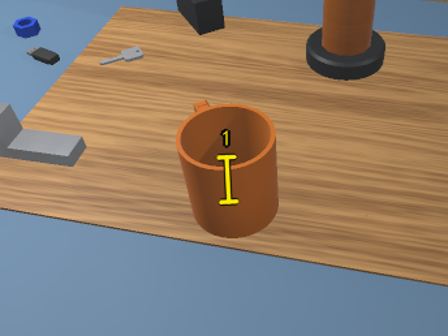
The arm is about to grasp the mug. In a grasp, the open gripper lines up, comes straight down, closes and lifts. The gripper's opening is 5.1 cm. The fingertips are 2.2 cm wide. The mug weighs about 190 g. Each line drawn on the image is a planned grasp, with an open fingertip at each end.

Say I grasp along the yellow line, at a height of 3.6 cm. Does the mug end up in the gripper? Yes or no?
No
